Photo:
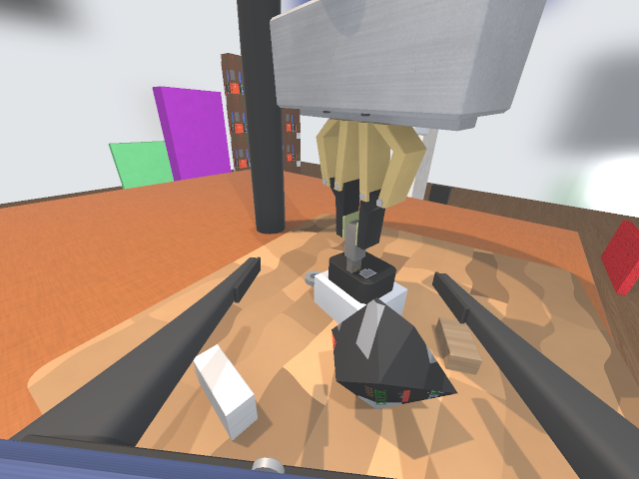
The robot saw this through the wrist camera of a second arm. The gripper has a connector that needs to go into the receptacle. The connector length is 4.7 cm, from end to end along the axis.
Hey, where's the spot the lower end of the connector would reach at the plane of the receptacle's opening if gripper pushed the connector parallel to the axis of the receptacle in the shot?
(353, 270)
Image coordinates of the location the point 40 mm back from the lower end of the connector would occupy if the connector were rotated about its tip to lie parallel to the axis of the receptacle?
(357, 229)
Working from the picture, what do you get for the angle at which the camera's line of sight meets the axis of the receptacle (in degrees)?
57°
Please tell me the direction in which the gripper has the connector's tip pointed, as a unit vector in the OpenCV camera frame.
[0.01, 0.86, 0.51]
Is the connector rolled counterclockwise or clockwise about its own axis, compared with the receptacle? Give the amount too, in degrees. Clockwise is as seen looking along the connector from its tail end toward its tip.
Can't tell exactly from this view: probably between 9° clockwise and 24° counterclockwise. I'd look again from closer, or from another side.
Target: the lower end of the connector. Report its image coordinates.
(353, 269)
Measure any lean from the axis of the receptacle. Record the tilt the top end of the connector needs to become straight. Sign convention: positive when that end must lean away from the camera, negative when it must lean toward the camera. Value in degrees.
5°
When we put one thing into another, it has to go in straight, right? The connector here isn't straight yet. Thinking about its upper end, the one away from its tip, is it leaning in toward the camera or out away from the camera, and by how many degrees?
In toward the camera, 5 degrees.
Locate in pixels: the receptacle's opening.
(367, 273)
